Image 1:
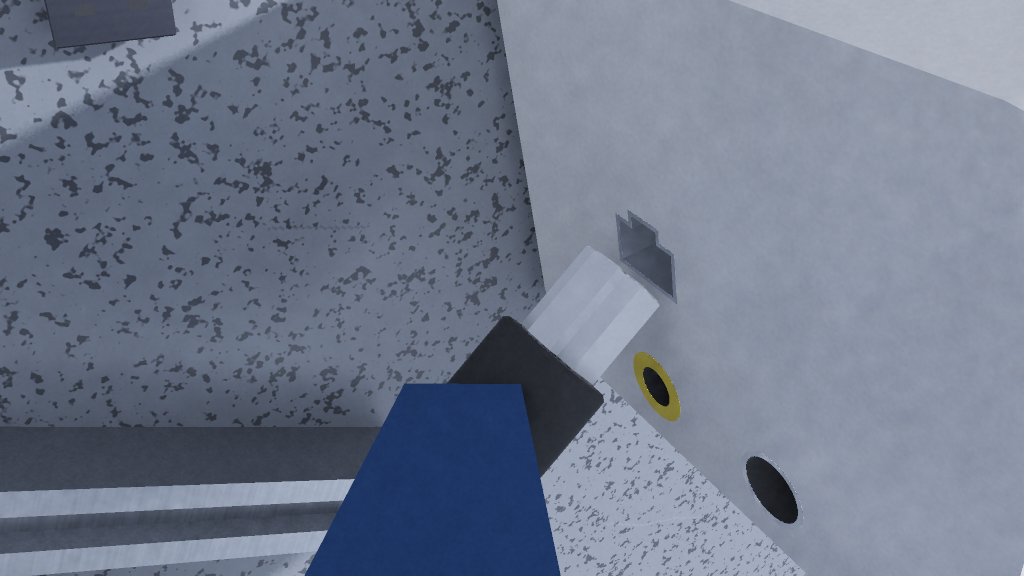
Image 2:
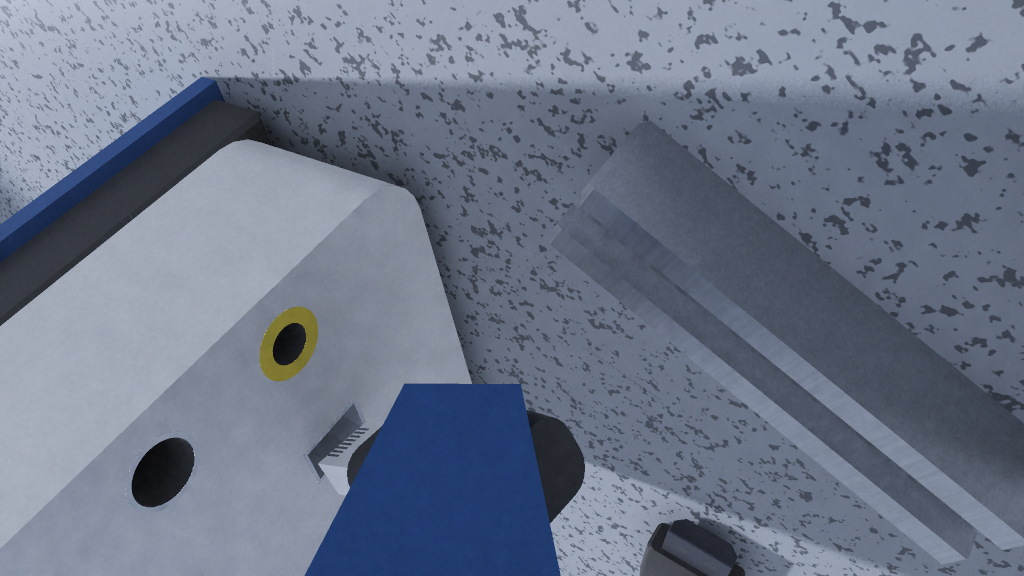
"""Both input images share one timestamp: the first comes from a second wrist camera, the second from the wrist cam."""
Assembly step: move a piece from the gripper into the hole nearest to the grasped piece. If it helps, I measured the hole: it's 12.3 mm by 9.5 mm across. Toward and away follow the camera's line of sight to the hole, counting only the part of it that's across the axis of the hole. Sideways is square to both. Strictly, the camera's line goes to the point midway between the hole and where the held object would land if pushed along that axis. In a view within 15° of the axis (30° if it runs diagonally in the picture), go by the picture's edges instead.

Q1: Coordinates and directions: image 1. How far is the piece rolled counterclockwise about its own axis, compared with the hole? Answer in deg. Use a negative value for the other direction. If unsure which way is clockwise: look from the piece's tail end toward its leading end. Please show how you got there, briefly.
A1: Across its leading end, its midline runs from [597, 254] to [652, 294]
Matched to the hole, that would run from [599, 256] to [649, 292]
So it's rolled about 7° clockwise
Answer: -7
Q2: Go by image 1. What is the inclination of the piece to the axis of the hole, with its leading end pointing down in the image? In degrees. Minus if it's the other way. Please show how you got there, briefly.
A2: Leading end at [623, 274]
20 mm back along its center line: [532, 382]
If it were straight, that would be at [502, 334]
The difference has a component of 58.5 px down in the image
At about 7.27 px/mm, that's 58.5 / 7.27 = 8.0 mm
Its tail end leans asin(8.0 / 20) = 24° that way, so its leading end points up in the image
Answer: -24
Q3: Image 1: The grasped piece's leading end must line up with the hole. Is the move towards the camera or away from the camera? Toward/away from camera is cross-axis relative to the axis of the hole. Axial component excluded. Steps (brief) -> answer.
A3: Image 1: leading end at [623, 274], hole at [645, 257]
Image 2: leading end at [352, 456], hole at [336, 440]
Let g be the gap along the axis, d the offset away from image 1's camera, and s the offset downward in image 1
s ≈ 0.7 mm
In image 1 it looks 3.8 mm out along the axis: 0.89 g + 0.45 d = 3.8
In image 2 it looks 1.2 mm across the axis (down is positive): -0.94 d + 0.33 s = 1.2
Solving: g = 4.8 mm, d = -1.0 mm
Answer: away
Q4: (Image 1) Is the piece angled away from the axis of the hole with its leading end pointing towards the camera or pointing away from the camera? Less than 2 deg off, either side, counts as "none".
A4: towards
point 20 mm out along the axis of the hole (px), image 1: [527, 315]
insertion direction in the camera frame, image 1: [0.85, -0.41, 0.32]
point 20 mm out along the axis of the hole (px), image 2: [426, 486]
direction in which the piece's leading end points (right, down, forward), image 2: [-0.61, 0.09, 0.78]
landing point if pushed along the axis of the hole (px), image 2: [332, 446]
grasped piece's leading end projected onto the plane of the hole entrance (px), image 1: [650, 260]
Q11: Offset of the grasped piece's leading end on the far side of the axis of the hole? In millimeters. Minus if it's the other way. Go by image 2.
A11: -0.4
